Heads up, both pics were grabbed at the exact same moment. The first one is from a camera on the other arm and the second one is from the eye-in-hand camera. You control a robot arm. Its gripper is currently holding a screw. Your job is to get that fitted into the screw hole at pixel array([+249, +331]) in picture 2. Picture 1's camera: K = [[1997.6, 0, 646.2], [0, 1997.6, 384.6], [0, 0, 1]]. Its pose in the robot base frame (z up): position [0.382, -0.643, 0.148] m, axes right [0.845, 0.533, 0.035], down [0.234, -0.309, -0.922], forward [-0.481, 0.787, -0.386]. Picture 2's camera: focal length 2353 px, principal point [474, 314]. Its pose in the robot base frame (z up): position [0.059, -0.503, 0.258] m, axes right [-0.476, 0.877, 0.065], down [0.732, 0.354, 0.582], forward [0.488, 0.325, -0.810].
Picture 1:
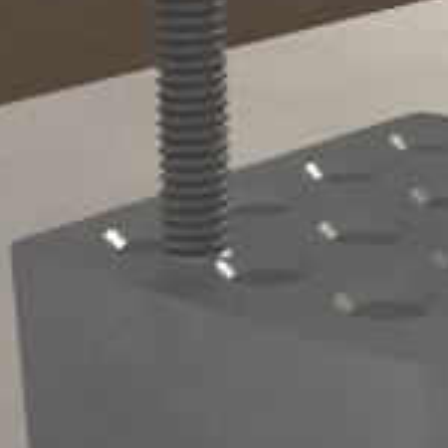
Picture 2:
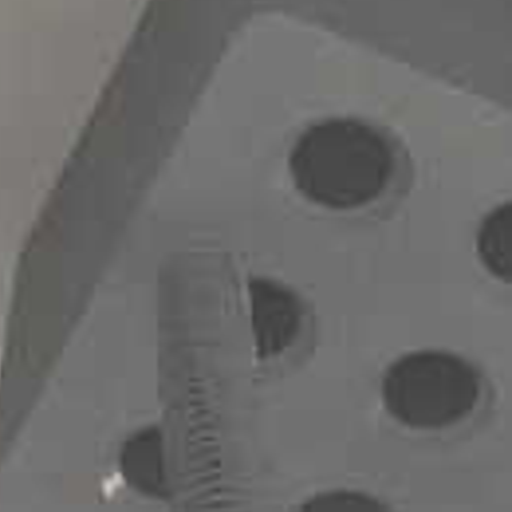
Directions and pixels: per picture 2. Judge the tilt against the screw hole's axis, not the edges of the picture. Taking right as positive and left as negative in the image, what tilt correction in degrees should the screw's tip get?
5°
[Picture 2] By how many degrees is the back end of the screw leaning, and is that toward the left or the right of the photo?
5°, toward the right.
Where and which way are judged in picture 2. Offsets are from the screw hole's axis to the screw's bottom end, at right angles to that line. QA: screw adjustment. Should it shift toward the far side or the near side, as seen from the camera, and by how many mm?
Far side, 8.1 mm
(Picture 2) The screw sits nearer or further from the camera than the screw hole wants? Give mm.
Nearer, 8.1 mm.
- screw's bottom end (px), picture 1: [197, 256]
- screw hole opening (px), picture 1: [266, 267]
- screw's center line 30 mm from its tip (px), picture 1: [191, 42]
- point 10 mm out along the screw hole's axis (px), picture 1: [264, 200]
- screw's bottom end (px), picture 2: [199, 282]
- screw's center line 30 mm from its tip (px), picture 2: [217, 462]
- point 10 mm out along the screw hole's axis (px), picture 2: [248, 387]
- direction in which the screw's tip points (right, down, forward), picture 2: [-0.15, -0.58, 0.80]
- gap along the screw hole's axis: 2.8 mm
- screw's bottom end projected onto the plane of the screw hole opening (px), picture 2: [200, 267]
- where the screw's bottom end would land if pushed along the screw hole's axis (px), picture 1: [198, 275]
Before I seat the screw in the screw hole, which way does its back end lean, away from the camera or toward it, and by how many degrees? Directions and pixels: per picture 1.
Away from the camera, by 5 degrees.
